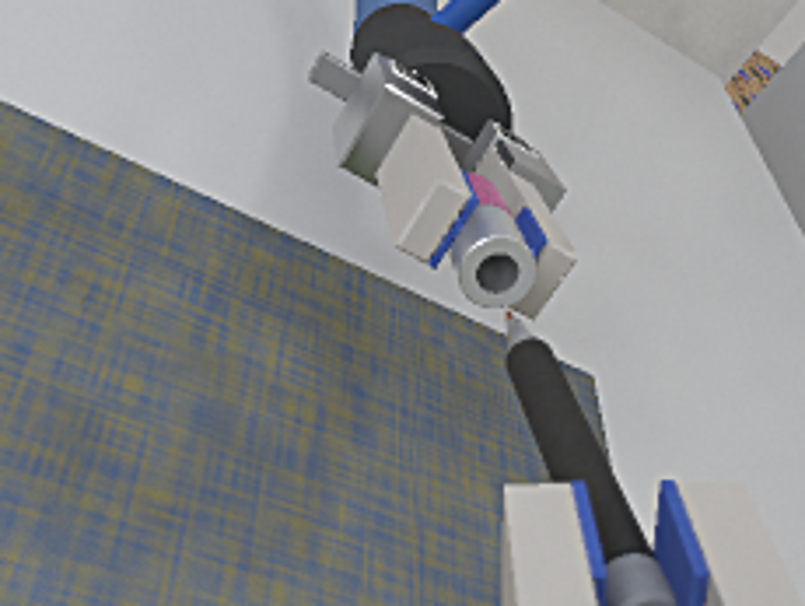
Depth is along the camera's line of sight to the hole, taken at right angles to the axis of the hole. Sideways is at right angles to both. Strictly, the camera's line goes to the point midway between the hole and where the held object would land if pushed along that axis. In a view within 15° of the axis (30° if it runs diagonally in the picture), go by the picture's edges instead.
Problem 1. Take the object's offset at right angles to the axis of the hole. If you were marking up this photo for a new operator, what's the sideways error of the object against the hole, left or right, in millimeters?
Left, 1 mm
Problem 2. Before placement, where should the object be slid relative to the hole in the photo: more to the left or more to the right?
It should be slid more to the right.
